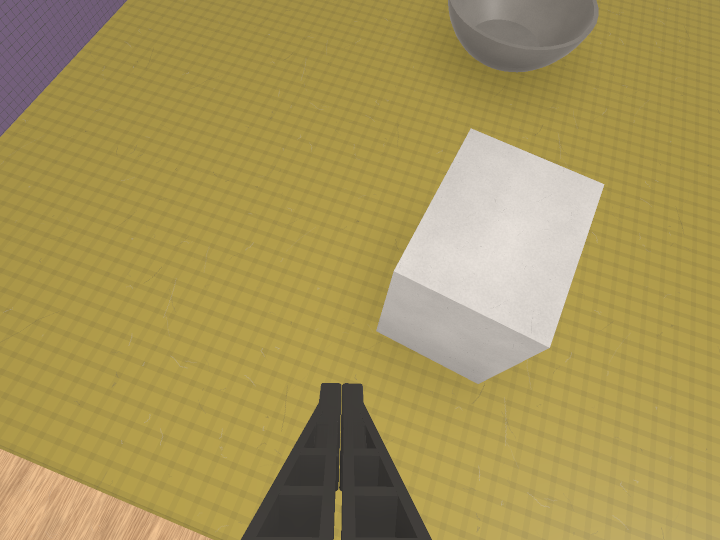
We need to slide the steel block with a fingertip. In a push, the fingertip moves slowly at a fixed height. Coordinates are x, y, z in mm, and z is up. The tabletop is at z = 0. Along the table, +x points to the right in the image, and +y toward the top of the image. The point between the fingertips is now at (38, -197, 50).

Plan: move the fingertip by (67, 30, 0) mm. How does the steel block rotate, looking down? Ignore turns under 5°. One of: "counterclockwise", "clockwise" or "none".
counterclockwise

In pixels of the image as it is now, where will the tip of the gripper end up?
(495, 329)

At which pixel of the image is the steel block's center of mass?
(474, 267)

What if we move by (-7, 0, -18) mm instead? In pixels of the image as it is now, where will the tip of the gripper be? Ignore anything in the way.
(325, 403)

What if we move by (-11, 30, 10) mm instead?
(317, 319)

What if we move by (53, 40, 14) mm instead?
(468, 295)

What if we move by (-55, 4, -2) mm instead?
(208, 388)

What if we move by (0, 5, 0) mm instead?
(341, 386)
